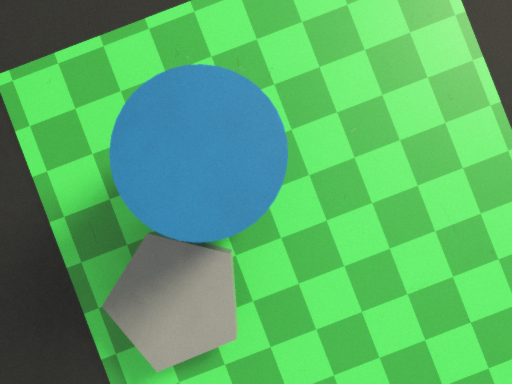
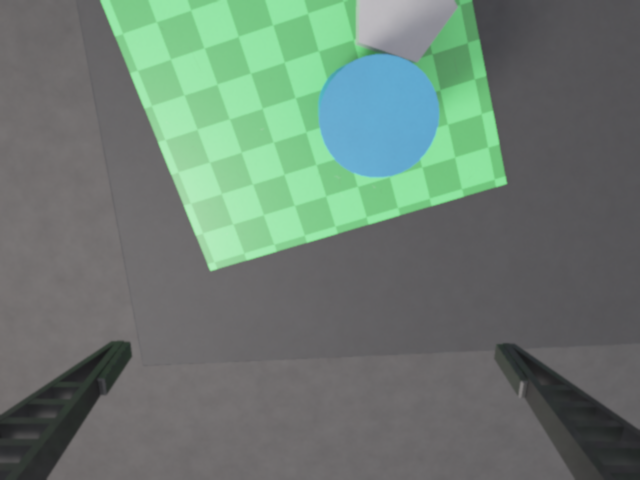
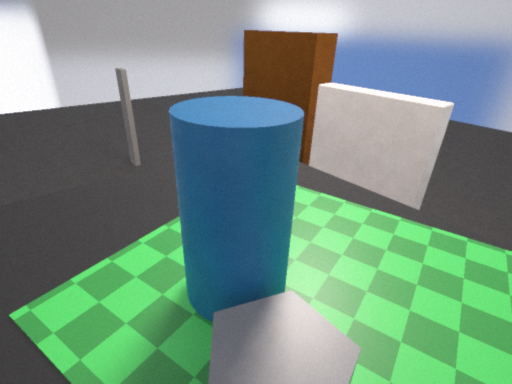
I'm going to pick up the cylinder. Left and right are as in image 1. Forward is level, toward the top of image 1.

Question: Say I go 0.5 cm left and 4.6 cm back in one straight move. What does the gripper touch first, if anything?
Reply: Nothing
